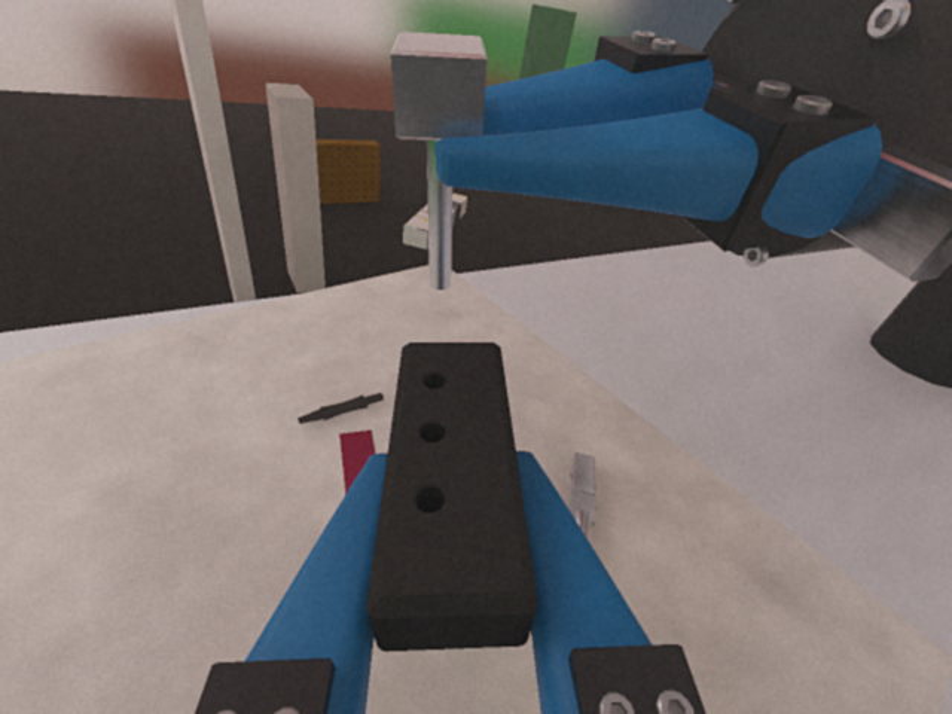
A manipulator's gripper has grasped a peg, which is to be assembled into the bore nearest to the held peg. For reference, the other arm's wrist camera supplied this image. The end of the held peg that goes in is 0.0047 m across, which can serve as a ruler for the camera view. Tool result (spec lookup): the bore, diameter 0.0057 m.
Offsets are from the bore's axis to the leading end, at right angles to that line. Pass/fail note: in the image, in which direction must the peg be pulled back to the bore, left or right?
Left
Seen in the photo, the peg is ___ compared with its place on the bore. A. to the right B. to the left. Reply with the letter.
A
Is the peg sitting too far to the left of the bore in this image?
No
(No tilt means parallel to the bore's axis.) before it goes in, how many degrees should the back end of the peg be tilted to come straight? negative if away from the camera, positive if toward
-6°
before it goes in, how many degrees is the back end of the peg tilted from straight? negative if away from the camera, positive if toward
+6°
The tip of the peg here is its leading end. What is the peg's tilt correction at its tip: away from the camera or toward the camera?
The tip needs 6° toward the camera.
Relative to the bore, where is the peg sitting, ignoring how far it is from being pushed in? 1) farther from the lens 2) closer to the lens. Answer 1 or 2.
1
